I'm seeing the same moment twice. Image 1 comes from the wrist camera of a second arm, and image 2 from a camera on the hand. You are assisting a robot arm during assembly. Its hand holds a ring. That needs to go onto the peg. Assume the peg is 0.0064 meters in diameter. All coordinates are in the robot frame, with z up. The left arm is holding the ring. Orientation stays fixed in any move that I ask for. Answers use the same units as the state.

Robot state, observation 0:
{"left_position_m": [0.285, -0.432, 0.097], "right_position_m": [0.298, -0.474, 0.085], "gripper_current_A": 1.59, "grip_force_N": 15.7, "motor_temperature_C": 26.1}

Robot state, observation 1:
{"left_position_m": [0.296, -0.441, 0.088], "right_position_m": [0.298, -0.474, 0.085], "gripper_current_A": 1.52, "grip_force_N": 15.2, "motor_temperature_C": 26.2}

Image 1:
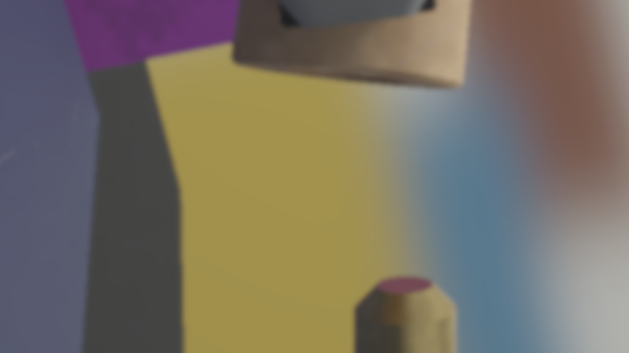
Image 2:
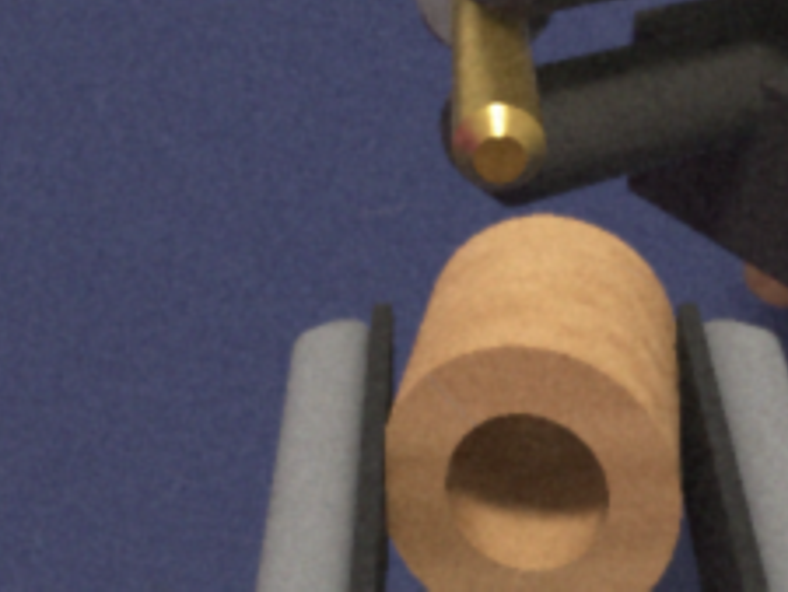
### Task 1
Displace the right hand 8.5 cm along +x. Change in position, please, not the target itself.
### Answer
[0.085, 0.000, 0.000]
